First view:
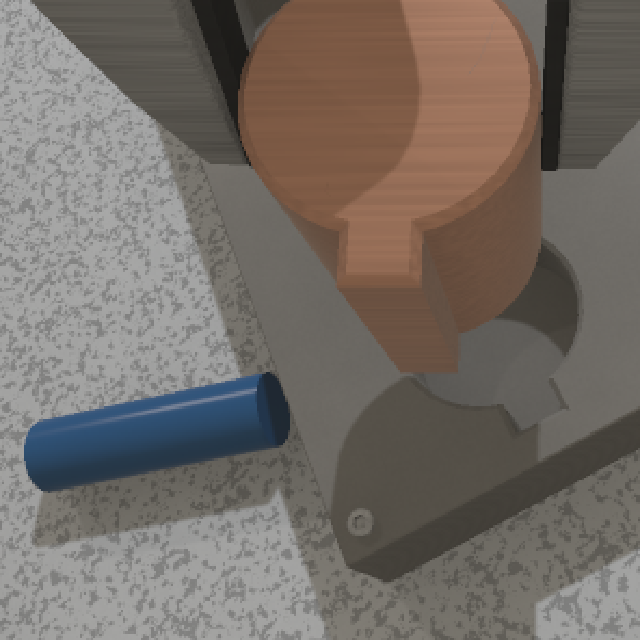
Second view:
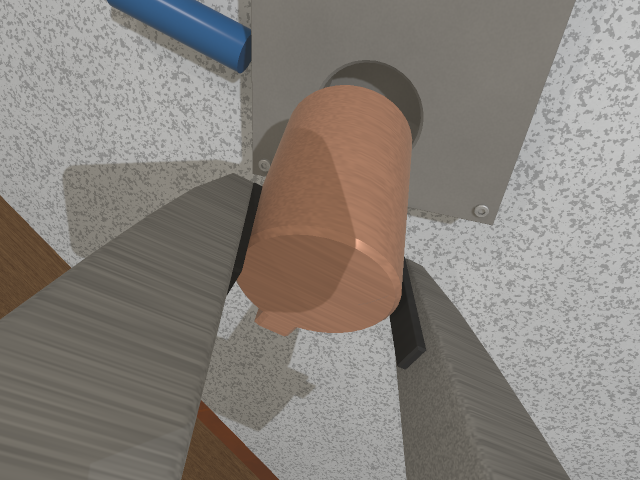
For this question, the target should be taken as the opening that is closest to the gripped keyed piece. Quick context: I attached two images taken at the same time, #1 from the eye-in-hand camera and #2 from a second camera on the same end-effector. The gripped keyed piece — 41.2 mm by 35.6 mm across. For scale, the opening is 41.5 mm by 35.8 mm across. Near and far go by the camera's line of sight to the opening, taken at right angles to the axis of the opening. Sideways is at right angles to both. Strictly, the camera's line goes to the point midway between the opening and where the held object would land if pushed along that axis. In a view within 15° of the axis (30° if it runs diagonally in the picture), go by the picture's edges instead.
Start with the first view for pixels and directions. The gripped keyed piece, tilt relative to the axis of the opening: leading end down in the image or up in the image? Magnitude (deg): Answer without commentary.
Up, 8°
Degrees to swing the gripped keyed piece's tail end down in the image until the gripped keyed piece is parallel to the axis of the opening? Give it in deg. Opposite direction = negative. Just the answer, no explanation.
-8
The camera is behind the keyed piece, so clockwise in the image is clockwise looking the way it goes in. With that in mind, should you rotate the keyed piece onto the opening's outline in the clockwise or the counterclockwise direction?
Rotate it in the counterclockwise direction.
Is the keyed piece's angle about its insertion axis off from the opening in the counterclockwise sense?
No.
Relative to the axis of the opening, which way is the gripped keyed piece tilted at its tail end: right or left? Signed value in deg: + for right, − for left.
11
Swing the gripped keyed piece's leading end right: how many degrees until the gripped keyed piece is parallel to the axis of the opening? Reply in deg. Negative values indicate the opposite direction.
11
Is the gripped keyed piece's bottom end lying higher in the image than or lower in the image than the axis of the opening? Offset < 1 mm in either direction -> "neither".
Higher
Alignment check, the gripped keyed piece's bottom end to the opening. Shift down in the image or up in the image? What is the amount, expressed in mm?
Down, 3 mm
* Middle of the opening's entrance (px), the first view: (485, 314)
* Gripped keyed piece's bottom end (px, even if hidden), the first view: (434, 234)
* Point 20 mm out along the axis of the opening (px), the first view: (456, 271)
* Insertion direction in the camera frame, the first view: [0.25, 0.43, 0.87]
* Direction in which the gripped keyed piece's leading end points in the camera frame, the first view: [0.05, 0.30, 0.95]
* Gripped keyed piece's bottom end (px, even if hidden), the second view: (348, 141)
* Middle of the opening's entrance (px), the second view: (366, 118)
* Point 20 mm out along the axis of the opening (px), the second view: (353, 140)
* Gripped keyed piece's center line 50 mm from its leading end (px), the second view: (316, 279)
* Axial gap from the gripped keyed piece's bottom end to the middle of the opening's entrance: 28 mm
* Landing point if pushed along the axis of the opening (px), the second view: (368, 109)
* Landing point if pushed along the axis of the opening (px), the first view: (478, 300)
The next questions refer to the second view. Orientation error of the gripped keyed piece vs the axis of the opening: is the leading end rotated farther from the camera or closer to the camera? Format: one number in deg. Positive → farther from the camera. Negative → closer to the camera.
-9
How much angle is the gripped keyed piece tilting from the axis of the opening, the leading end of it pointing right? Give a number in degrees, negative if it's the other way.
-11
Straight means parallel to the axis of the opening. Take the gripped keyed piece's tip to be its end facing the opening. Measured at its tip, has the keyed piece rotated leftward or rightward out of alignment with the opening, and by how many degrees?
Leftward, 11°
